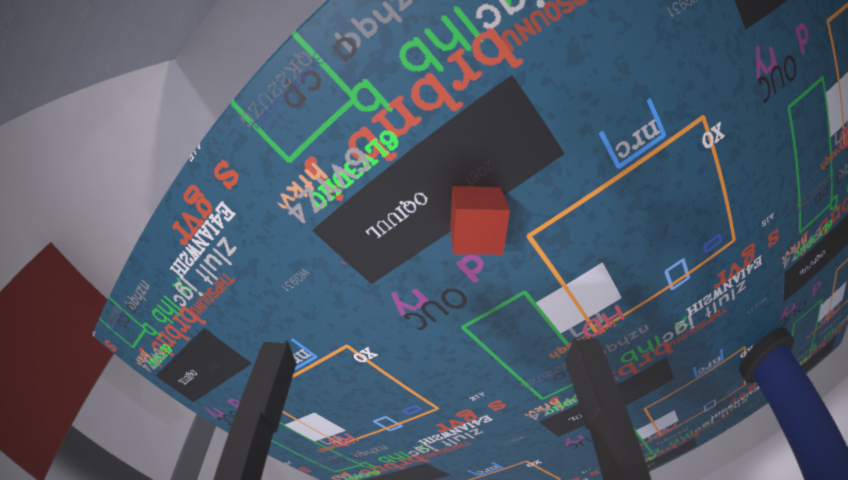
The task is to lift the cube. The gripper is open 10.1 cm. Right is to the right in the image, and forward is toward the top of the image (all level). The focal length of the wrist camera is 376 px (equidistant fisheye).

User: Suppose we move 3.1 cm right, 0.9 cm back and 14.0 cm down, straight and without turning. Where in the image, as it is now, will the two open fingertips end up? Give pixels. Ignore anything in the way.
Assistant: (399, 200) and (546, 200)

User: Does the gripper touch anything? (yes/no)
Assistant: yes

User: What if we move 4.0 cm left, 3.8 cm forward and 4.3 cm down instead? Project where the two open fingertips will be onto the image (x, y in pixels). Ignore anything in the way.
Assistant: (218, 207) and (458, 200)

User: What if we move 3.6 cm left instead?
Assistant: (211, 343) and (472, 353)
